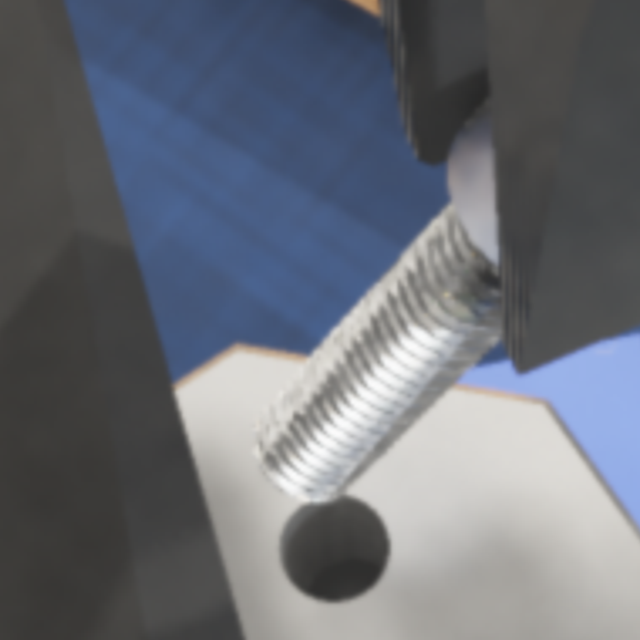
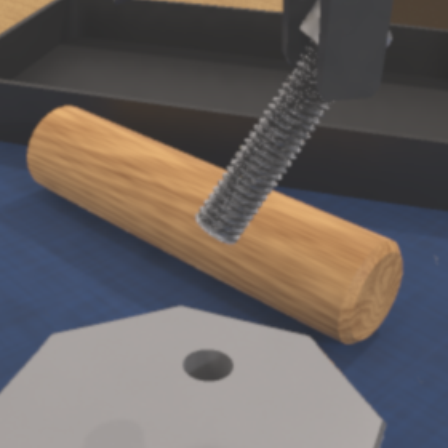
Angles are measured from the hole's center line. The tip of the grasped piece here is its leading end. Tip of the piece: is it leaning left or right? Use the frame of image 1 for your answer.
Left.
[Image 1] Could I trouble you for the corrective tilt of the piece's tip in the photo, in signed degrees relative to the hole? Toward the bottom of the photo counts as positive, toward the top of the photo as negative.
-12°
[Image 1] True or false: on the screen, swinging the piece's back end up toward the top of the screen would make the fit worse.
True
